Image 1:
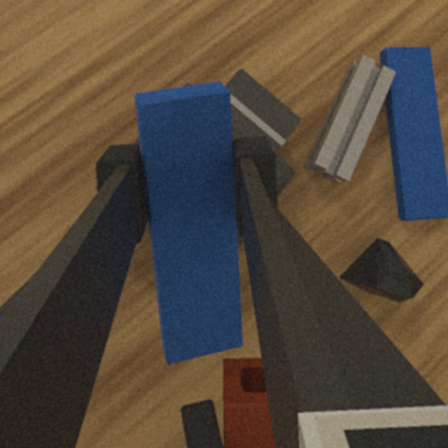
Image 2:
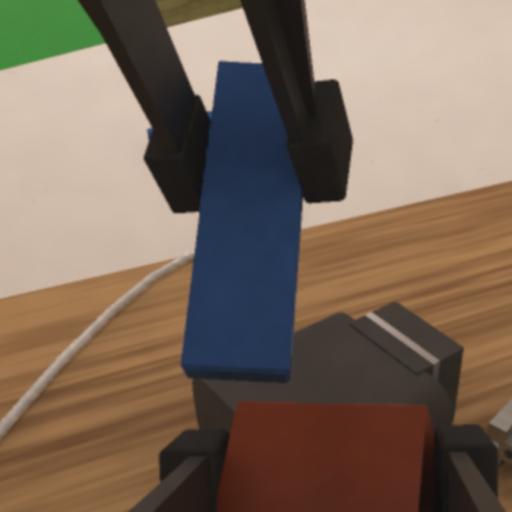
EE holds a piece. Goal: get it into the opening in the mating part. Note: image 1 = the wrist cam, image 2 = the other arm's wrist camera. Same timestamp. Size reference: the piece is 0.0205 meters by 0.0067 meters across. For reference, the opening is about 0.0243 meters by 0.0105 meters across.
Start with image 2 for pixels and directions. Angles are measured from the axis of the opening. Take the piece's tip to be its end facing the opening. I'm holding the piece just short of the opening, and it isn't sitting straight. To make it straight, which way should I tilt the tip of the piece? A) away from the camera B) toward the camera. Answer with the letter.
B
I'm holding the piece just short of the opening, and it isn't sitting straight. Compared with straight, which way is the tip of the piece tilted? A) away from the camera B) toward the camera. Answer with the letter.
A
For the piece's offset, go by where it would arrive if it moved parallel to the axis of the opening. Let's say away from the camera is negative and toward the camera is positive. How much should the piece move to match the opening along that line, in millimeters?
+7 mm
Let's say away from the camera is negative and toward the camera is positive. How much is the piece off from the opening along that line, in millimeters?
-7 mm
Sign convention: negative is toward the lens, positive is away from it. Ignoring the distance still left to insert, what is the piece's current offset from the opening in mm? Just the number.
7
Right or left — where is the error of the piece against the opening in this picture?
Left
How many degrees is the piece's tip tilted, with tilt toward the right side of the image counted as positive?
6°
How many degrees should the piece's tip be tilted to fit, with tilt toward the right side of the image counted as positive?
-6°
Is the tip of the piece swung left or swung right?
It's swung right.
